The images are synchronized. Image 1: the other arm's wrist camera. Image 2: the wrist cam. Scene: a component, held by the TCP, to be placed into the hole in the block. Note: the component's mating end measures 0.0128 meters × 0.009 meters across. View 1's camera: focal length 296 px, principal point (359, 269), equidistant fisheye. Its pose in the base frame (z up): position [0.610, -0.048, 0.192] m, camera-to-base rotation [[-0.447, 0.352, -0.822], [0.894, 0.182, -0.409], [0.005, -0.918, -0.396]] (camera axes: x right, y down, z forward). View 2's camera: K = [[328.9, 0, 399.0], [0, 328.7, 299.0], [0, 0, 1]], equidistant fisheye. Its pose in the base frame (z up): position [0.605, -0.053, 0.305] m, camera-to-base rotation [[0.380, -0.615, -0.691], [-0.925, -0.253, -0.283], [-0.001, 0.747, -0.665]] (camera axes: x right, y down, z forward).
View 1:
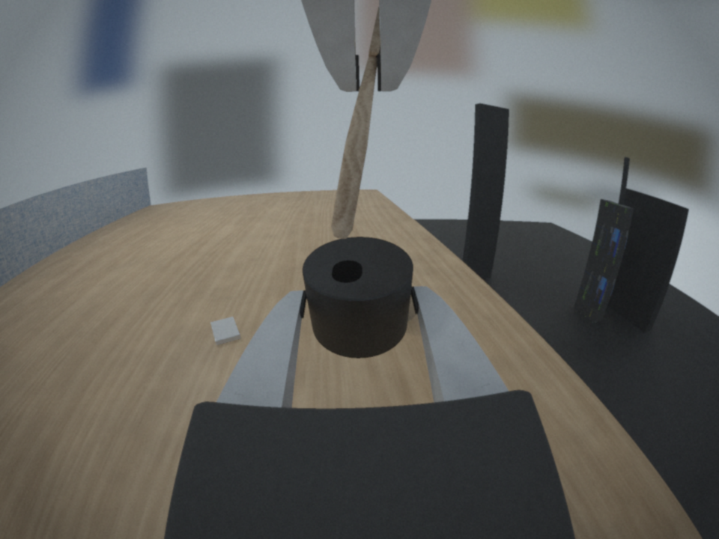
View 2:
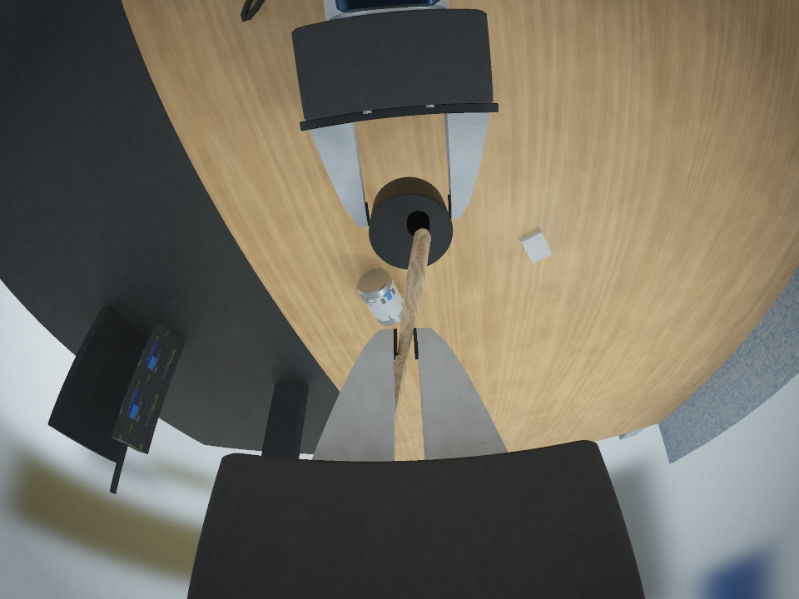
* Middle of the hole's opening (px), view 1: (347, 270)
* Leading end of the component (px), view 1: (340, 236)
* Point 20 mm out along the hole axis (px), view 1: (344, 232)
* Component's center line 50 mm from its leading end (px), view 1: (361, 118)
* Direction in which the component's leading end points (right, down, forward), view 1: [-0.17, 0.94, 0.28]
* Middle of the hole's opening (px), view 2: (418, 224)
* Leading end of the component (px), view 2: (423, 233)
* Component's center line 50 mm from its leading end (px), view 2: (410, 306)
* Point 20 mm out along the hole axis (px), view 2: (420, 237)
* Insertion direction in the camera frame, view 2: [-0.01, -0.59, 0.81]
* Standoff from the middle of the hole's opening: 19.4 mm
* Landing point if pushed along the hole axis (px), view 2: (420, 220)
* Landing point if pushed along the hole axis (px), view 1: (343, 274)
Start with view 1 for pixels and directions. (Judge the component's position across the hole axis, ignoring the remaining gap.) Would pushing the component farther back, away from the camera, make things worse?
No
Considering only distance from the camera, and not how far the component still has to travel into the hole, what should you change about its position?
Move it farther from the camera
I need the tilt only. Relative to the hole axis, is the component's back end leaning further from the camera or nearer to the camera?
Further
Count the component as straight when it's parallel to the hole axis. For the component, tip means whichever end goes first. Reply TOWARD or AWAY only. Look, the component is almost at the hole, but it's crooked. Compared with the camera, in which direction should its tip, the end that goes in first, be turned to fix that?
AWAY
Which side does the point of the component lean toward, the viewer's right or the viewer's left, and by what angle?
The viewer's left, 12.7°
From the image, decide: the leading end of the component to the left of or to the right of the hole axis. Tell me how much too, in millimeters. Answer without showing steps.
Left, 2.0 mm
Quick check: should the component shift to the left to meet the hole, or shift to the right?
It should shift to the right.
